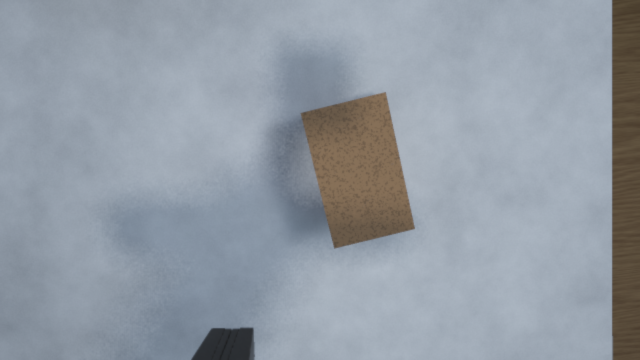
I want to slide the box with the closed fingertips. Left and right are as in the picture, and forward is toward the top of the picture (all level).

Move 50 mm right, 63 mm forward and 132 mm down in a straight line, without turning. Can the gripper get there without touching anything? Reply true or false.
false
